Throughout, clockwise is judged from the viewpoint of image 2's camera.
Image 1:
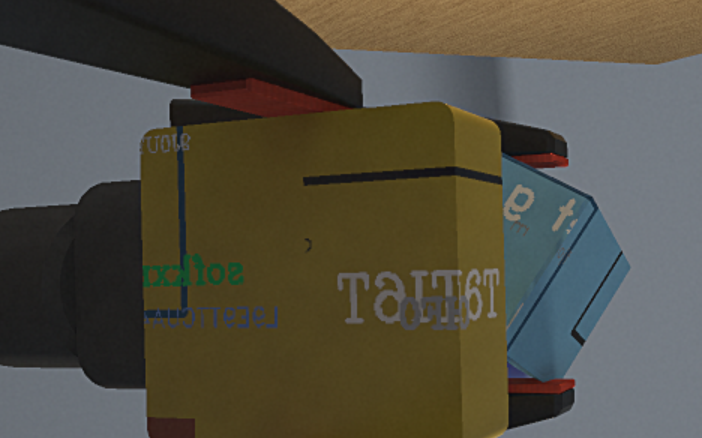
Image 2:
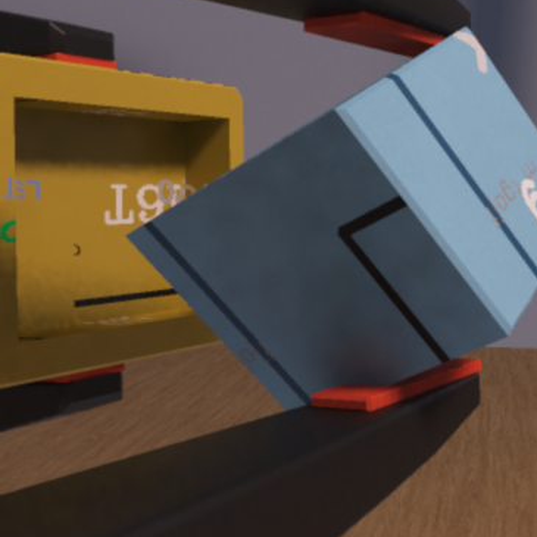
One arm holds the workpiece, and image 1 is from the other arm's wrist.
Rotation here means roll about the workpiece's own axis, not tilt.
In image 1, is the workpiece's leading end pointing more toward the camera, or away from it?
toward

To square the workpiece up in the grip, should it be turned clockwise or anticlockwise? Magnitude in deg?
29° clockwise
